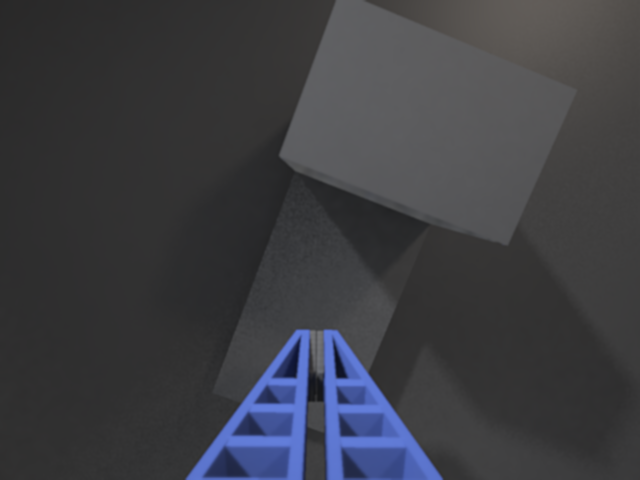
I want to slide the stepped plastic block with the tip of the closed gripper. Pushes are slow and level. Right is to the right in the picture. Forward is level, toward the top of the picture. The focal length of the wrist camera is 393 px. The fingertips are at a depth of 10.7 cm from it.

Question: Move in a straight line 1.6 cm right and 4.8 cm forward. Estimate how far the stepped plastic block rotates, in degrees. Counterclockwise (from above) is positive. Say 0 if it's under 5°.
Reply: 0

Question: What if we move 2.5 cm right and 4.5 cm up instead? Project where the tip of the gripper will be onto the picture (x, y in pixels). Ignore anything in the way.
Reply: [471, 452]

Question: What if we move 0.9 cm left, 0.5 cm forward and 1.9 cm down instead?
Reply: [289, 307]

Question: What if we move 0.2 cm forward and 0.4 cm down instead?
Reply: [316, 330]

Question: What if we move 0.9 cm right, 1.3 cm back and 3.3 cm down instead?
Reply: [342, 344]

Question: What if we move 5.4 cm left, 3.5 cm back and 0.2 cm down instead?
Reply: [127, 458]

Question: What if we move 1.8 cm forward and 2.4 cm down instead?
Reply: [316, 262]

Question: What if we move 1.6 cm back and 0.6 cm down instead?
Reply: [316, 386]
